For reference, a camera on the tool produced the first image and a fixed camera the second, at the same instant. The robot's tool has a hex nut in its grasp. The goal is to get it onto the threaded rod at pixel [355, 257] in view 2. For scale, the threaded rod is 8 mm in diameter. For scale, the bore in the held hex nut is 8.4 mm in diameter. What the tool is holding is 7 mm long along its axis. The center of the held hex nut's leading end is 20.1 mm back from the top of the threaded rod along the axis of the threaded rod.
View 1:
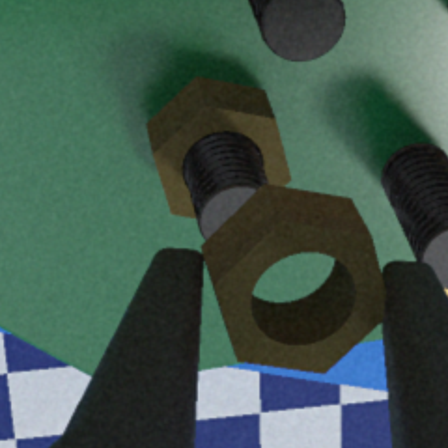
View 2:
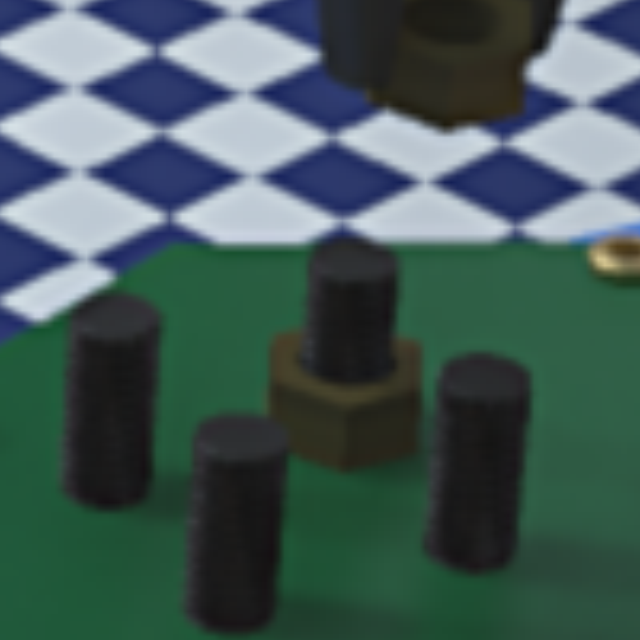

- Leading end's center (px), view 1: [285, 257]
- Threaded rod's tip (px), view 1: [238, 219]
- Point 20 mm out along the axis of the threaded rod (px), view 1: [274, 343]
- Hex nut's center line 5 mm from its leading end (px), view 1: [298, 288]
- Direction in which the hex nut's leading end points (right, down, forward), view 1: [-0.13, -0.44, 0.89]
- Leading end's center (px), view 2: [443, 87]
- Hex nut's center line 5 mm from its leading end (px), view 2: [449, 36]
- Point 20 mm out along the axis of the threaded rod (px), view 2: [372, 47]
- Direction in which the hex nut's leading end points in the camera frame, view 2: [-0.05, 0.82, 0.57]
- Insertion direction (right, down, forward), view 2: [-0.03, 0.86, 0.51]
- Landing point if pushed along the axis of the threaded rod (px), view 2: [425, 300]
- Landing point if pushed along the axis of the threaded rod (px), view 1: [246, 140]
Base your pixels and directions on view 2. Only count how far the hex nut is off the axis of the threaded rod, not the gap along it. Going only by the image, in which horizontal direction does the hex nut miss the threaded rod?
Rightward
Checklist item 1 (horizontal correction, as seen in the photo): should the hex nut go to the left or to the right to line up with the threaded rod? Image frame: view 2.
Left
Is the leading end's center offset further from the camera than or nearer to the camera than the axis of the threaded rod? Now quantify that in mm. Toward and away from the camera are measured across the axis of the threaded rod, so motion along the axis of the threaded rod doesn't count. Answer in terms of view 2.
Nearer, 6.2 mm
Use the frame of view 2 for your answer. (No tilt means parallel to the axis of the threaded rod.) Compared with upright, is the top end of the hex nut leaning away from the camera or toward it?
toward
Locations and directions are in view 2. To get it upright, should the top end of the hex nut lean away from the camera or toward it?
away
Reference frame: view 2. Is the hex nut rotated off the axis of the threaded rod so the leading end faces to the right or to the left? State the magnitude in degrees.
Left, 1.7°
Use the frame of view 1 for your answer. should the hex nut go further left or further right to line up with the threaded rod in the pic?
further left
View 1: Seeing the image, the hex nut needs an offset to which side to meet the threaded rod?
The left
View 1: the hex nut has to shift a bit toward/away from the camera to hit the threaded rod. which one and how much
away, 8.2 mm
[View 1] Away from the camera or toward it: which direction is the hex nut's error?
Toward the camera.
